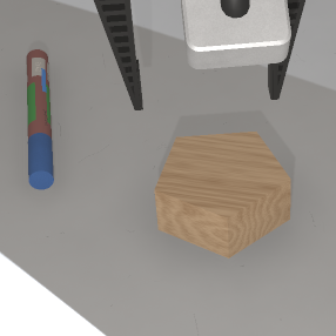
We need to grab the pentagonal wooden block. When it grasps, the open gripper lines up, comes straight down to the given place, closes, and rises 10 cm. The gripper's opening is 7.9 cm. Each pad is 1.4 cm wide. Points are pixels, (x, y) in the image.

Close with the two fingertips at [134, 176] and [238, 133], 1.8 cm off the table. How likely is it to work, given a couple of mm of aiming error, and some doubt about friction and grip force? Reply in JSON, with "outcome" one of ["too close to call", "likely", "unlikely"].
{"outcome": "unlikely"}
